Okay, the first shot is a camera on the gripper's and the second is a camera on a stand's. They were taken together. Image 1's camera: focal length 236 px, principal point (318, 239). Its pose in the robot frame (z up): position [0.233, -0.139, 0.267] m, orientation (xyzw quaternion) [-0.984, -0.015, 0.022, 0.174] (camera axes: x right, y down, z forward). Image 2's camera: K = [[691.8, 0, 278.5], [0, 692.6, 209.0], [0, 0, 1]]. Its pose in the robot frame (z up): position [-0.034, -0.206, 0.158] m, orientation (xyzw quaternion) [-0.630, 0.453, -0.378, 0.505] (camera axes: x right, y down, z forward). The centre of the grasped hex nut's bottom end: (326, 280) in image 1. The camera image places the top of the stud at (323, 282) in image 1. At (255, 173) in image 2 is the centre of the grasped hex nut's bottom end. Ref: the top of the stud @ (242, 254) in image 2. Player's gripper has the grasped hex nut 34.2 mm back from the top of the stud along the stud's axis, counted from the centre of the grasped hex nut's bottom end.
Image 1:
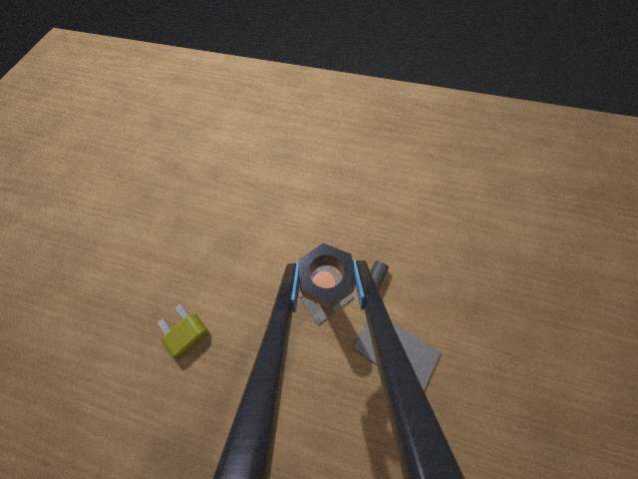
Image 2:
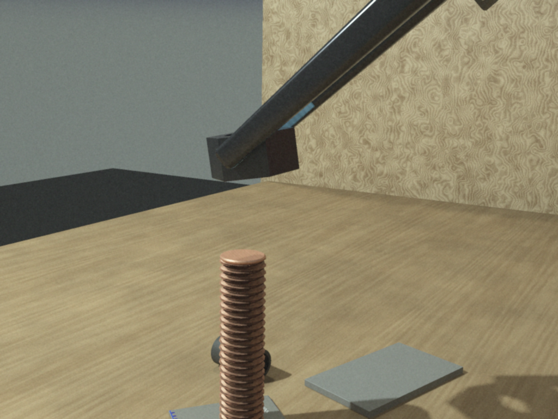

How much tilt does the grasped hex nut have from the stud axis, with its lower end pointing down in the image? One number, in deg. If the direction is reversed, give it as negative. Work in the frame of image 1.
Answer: 9

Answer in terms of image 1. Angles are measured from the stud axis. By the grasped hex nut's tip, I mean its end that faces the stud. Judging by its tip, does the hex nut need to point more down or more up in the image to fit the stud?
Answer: up
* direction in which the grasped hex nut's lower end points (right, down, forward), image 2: [0.13, 0.98, 0.17]
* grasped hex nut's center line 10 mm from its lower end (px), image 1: (326, 274)
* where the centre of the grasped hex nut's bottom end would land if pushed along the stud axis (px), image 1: (327, 288)

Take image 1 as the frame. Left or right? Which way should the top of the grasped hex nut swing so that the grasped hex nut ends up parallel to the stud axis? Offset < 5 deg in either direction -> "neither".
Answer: neither
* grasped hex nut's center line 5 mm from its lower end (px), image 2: (253, 161)
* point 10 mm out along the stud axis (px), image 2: (243, 231)
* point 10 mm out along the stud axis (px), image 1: (323, 280)

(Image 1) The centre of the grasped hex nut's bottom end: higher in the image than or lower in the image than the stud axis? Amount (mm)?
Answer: 4.2 mm lower

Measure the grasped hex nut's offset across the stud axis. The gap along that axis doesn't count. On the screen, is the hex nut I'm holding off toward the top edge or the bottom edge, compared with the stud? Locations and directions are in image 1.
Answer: bottom
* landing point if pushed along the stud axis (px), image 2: (254, 254)

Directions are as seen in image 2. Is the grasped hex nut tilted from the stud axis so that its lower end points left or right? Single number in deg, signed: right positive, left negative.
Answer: 8

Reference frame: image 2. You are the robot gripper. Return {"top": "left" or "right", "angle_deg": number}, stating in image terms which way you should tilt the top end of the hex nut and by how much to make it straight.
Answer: {"top": "right", "angle_deg": 8}

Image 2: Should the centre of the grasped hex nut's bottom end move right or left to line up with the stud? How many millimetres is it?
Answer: 4.8 mm left

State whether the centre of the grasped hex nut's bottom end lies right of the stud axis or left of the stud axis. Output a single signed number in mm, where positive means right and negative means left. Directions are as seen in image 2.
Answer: 4.8
